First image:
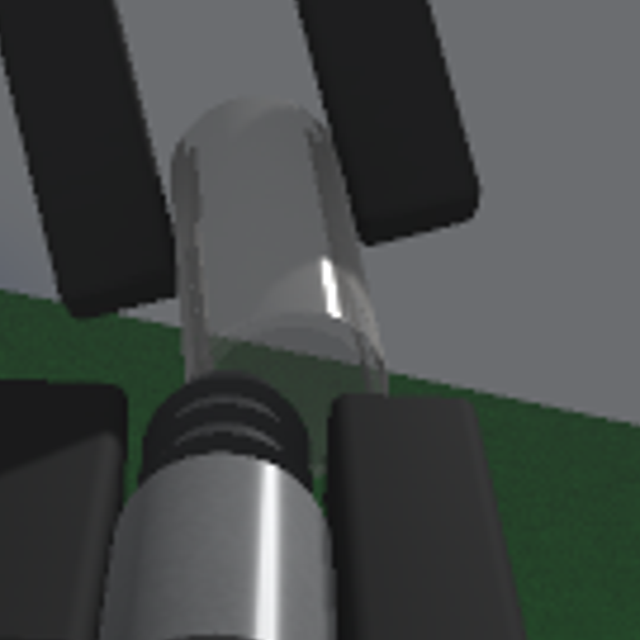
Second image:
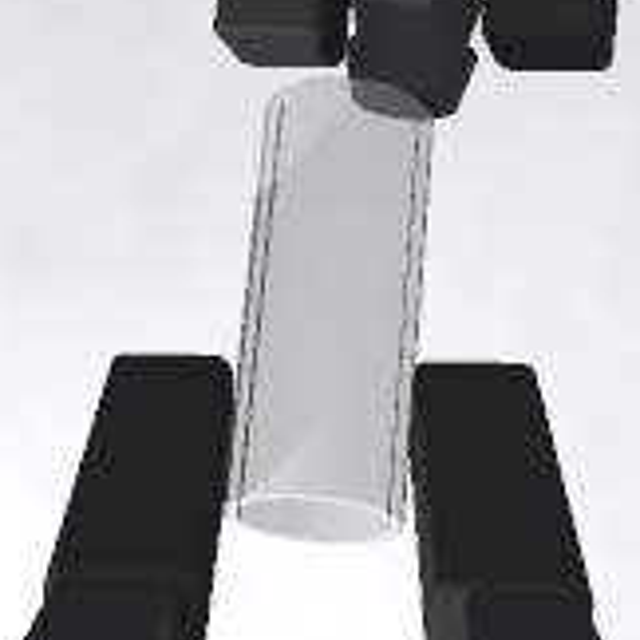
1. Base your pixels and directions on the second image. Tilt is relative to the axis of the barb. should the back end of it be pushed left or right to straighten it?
left
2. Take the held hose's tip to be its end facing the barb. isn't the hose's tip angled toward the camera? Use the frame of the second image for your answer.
no
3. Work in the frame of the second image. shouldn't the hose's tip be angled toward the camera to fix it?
yes
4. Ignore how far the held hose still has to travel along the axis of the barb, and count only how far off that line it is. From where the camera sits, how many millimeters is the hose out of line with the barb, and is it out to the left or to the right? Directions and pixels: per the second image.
4 mm, to the left
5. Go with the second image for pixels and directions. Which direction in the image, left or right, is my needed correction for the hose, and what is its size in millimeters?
Right, 4 mm
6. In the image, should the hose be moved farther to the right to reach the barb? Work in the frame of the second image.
Yes
